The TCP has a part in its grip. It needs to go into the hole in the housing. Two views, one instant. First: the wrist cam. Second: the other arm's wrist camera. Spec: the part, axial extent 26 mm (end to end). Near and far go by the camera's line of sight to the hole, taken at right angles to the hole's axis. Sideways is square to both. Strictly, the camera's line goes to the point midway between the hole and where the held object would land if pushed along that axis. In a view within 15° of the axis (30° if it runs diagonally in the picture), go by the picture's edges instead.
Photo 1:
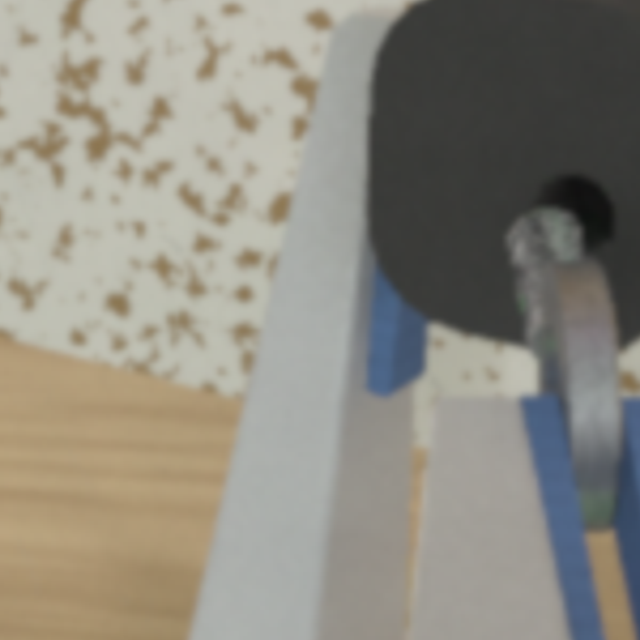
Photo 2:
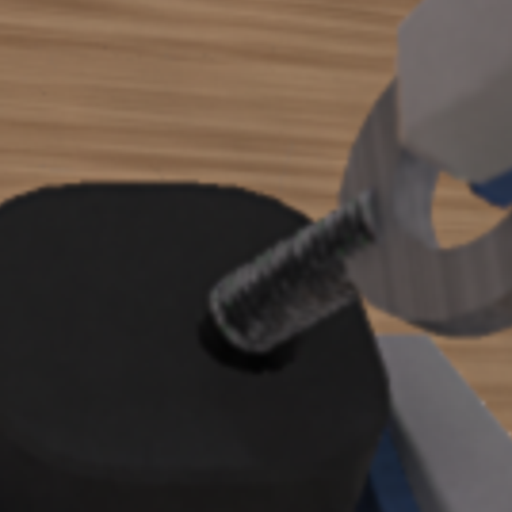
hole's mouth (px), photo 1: (574,216)
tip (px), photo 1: (544,236)
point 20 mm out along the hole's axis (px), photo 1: (450,308)
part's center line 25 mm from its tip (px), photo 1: (592,474)
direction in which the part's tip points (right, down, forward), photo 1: [0.02, -0.65, 0.76]
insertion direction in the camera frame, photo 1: [0.54, -0.38, 0.75]
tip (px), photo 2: (240,316)
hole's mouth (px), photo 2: (249,335)
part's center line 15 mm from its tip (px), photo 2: (442,196)
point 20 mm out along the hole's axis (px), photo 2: (322,63)
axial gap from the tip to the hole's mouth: 2.5 mm
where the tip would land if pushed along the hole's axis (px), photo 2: (233,346)
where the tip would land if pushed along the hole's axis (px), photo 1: (558,226)

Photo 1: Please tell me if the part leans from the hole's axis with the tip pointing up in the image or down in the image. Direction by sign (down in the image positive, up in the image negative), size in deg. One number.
-14.3

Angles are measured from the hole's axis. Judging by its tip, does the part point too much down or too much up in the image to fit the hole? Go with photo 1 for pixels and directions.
up

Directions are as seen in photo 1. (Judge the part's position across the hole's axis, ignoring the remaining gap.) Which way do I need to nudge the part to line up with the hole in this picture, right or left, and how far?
Right, 1.1 mm

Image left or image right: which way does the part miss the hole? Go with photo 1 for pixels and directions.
Image left

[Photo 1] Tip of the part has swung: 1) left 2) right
1

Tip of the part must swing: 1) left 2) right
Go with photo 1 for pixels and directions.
2

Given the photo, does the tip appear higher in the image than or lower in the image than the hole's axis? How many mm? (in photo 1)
lower, 0.9 mm

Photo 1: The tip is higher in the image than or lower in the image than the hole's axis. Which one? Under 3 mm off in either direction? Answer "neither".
neither
